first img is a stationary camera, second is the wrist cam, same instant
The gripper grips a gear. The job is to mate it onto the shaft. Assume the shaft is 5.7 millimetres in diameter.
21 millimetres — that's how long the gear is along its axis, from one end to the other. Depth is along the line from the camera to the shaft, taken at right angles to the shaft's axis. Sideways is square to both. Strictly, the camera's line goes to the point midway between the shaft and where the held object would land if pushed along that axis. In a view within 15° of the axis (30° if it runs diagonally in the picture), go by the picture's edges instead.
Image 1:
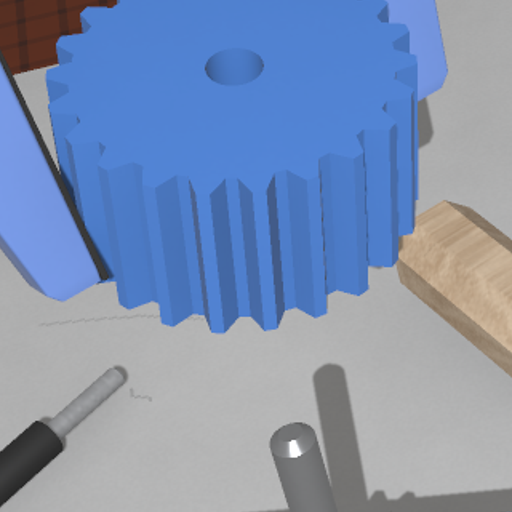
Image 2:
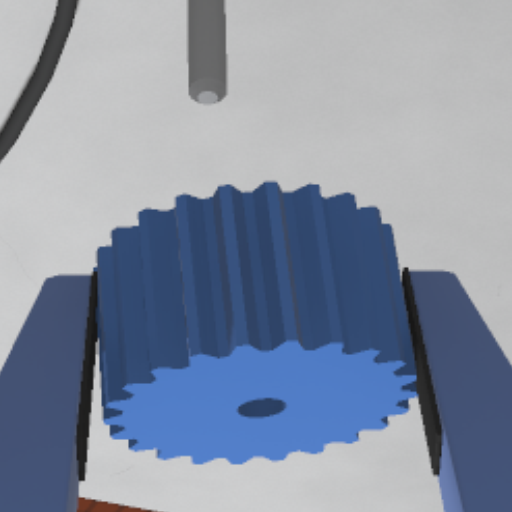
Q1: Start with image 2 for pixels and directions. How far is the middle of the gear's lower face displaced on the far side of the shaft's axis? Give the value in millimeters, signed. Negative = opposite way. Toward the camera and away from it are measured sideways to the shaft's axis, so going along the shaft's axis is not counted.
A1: -4

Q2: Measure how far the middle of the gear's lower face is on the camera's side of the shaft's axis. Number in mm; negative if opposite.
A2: 4

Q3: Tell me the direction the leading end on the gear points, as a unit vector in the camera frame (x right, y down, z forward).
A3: [-0.10, -0.85, 0.51]

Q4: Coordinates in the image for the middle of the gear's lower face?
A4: (244, 257)

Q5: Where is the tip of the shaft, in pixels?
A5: (207, 98)

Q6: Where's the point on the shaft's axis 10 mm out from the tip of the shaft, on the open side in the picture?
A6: (208, 150)

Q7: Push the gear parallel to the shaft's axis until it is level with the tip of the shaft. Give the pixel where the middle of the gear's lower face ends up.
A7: (238, 77)

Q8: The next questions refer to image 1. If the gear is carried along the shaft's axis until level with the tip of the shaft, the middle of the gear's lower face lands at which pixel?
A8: (301, 395)

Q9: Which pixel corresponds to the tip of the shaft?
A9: (290, 432)

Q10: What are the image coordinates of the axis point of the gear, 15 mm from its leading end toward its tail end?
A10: (238, 107)

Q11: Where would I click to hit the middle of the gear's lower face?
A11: (246, 204)

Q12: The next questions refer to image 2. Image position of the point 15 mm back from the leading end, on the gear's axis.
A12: (256, 363)

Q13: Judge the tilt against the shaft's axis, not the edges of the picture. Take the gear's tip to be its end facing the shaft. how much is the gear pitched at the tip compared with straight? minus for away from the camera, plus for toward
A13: +9°

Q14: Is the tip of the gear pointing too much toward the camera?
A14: Yes
